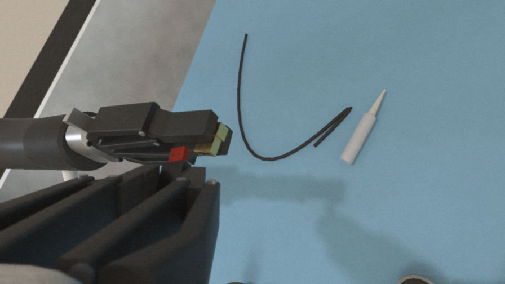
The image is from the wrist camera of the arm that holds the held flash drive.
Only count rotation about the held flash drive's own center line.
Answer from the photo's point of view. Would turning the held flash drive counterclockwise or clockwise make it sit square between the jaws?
Clockwise

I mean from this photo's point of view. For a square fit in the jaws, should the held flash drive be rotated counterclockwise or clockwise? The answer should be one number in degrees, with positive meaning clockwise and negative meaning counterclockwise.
26

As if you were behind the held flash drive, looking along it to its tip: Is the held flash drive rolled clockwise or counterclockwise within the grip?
Counterclockwise

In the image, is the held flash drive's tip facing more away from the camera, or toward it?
Away

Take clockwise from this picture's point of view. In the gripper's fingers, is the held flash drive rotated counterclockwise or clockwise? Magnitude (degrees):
Counterclockwise, 26°
